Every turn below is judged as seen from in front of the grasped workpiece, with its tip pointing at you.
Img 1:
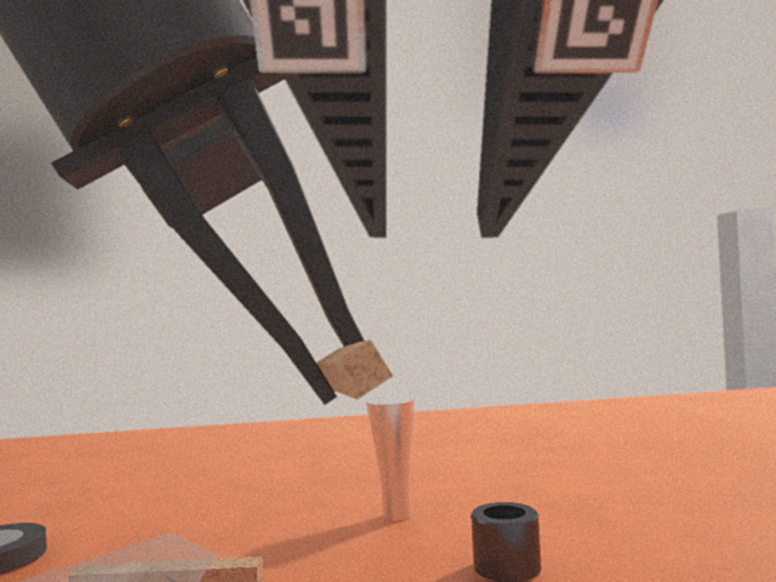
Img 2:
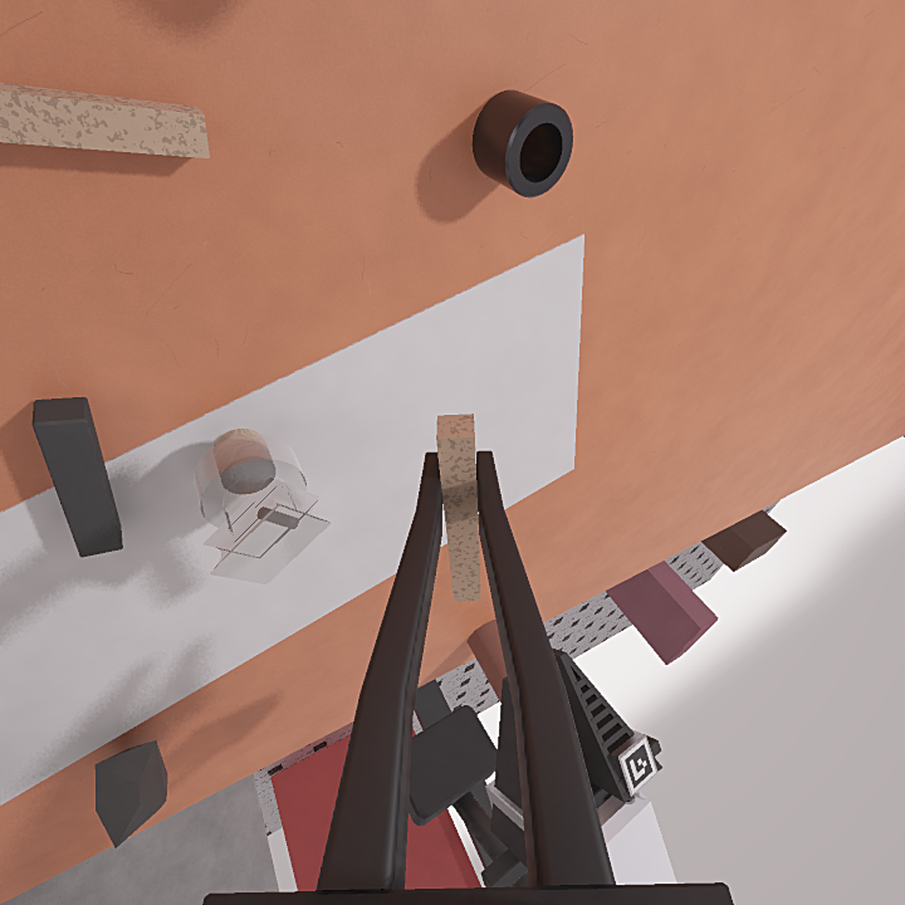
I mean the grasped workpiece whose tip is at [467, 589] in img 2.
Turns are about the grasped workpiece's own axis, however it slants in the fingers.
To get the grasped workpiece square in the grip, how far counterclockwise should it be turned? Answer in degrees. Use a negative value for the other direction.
0
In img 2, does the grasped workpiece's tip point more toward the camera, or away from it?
away
